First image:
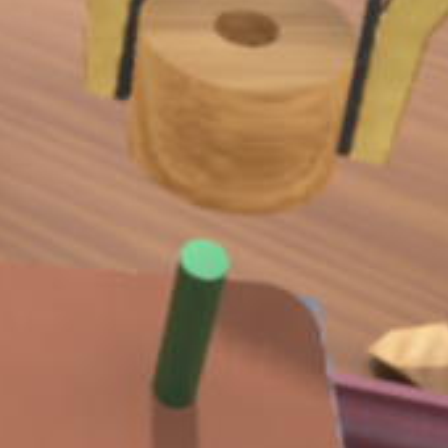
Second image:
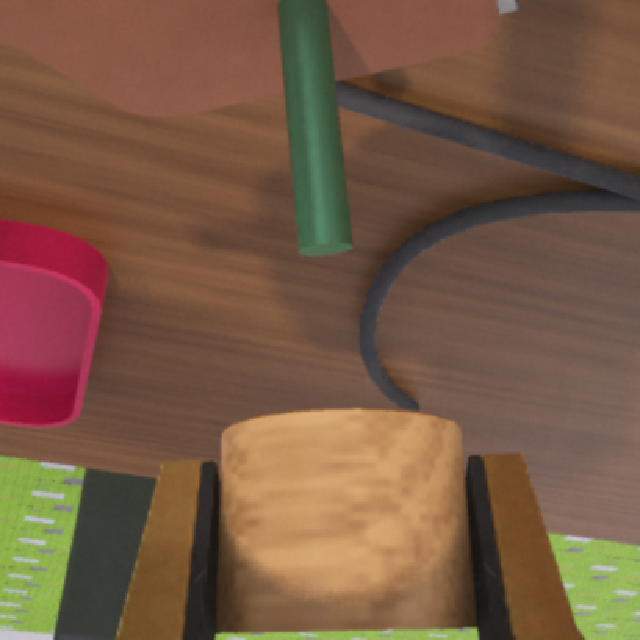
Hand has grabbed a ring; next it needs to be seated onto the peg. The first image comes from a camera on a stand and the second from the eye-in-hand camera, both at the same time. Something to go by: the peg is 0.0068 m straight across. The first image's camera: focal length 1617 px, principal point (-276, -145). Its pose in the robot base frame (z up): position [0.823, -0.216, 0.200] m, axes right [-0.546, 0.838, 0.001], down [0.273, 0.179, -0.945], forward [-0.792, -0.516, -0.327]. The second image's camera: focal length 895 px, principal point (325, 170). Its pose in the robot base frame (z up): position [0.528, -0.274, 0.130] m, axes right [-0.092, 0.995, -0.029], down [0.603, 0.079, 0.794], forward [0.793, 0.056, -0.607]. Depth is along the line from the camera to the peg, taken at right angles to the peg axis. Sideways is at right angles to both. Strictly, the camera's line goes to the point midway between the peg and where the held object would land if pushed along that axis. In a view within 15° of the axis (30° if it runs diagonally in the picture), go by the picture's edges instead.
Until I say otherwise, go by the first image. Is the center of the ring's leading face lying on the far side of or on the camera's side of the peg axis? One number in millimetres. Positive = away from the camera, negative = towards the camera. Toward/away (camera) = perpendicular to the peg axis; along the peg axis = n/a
2.1

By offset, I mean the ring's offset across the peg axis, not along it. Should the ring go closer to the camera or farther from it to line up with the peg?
Closer

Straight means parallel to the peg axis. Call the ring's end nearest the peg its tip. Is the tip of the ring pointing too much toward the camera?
Yes

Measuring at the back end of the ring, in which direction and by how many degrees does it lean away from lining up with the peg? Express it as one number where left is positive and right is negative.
+4°

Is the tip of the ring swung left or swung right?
It's swung right.
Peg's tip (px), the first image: (204, 259)
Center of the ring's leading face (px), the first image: (229, 149)
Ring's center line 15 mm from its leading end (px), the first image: (242, 58)
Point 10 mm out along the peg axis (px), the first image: (214, 215)
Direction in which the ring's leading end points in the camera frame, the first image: [0.04, 0.87, 0.49]
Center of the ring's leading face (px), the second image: (341, 432)
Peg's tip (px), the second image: (325, 249)
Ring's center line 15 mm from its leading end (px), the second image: (345, 579)
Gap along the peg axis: 21.6 mm
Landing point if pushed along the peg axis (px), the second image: (323, 245)
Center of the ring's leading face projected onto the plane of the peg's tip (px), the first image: (206, 247)

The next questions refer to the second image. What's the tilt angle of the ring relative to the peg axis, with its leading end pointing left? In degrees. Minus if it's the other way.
-4
